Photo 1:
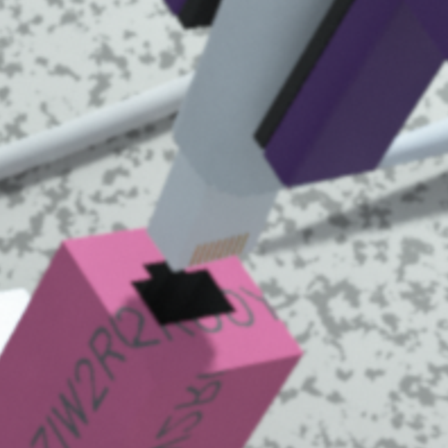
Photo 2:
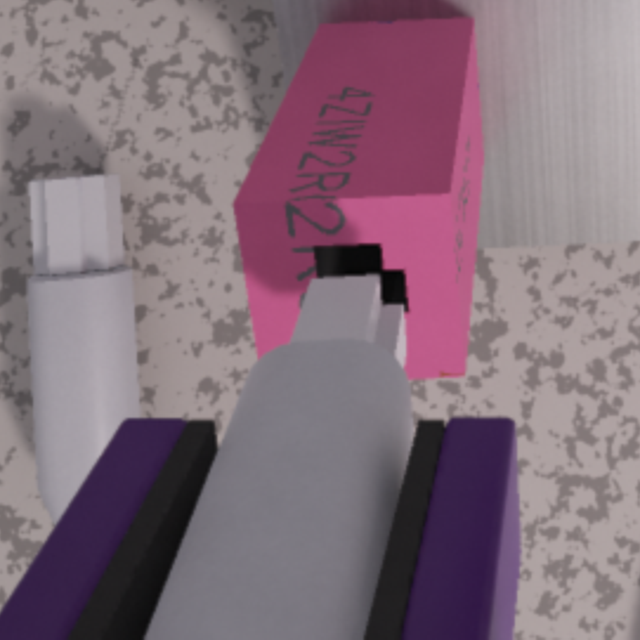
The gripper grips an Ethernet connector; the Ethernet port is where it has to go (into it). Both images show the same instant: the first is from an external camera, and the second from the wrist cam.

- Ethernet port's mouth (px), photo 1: (183, 296)
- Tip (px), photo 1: (199, 242)
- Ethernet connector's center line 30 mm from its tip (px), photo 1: (276, 57)
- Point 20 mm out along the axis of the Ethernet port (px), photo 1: (253, 180)
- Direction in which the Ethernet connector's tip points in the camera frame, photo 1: [-0.29, 0.77, 0.57]
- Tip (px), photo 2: (349, 328)
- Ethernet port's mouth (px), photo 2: (353, 293)
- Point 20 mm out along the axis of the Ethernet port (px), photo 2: (322, 415)
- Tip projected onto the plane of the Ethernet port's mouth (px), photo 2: (361, 281)
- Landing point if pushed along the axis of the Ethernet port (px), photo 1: (169, 292)
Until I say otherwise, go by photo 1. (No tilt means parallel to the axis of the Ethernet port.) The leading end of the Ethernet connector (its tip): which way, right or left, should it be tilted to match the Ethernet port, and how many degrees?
Left, 6°
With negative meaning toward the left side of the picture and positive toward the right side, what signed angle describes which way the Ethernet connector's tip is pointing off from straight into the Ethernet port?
+6°
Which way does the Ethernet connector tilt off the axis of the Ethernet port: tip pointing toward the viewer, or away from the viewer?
Away
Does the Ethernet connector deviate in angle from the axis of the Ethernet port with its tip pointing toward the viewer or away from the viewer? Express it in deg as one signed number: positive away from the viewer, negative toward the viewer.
4
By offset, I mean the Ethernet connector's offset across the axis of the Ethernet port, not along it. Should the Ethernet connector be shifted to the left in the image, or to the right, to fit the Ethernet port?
It should be shifted to the right.
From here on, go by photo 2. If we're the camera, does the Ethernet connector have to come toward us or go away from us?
away from us
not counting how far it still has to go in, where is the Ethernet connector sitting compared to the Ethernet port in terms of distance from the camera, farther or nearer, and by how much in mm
nearer, 1.7 mm
